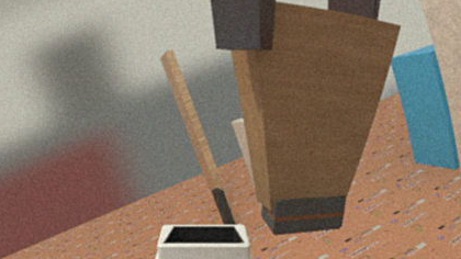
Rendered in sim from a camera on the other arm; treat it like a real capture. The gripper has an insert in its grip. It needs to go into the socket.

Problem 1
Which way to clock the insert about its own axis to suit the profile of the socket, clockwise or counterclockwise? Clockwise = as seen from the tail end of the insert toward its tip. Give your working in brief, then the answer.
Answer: Across its tip, its midline runs from [265, 226] to [327, 221]
Matched to the socket, that would run from [263, 223] to [331, 224]
So it's rolled about 15° counterclockwise
Answer: Clockwise
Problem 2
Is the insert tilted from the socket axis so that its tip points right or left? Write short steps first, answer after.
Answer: Tip at [298, 224]
50 mm back along its center line: [313, 29]
If it were straight, that would be at [305, 29]
The difference has a component of 8.2 px right
At about 4.03 px/mm, that's 8.2 / 4.03 = 2.0 mm
Its tail end leans asin(2.0 / 50) = 2° that way, so its tip points left
Answer: Left
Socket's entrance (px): [203, 234]
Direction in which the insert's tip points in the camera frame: [-0.03, 0.96, 0.29]
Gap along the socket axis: 3.1 mm
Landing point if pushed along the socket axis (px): [297, 235]
